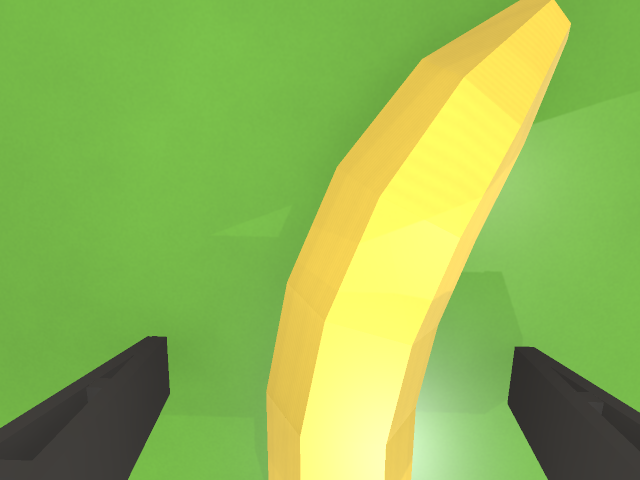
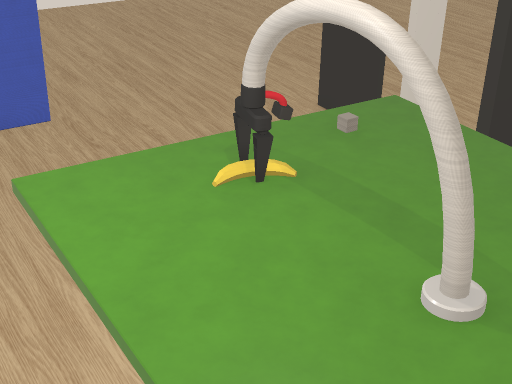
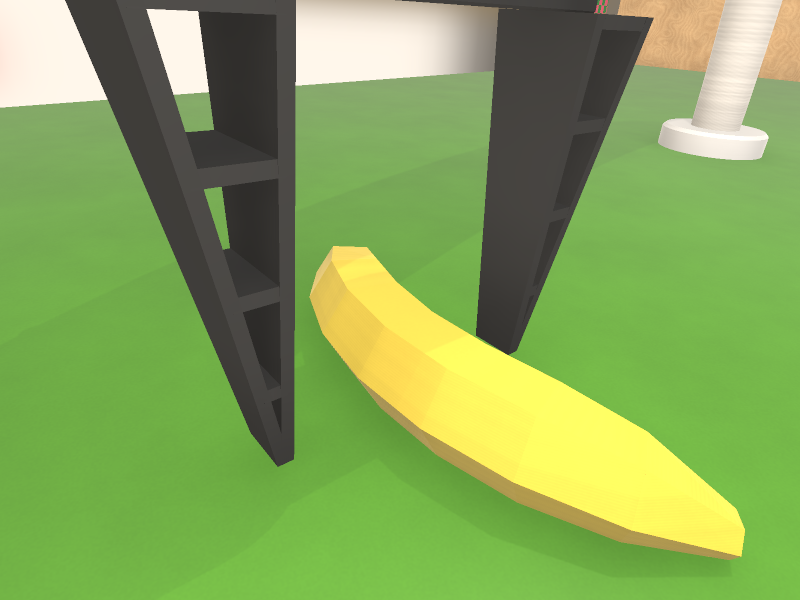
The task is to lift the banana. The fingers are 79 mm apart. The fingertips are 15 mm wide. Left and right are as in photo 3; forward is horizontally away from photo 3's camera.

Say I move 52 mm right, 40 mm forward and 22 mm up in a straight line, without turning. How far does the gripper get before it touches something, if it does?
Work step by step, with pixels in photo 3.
Path of the gripper's tip: (400, 386) to (555, 268)
Height above the table: 4 mm to 26 mm
After 27 mm, a finger hits the banana at (359, 376).
Answer: About 27 mm
